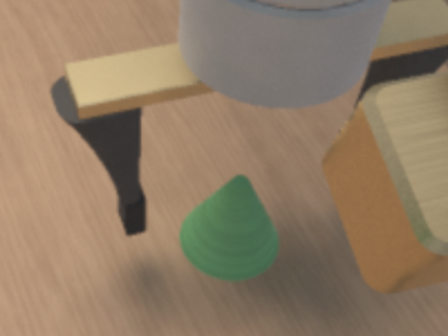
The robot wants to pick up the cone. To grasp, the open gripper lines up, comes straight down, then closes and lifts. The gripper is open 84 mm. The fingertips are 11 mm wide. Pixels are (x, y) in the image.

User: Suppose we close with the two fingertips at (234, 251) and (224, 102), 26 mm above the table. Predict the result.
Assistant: It's held firmly, and lifts cleanly.
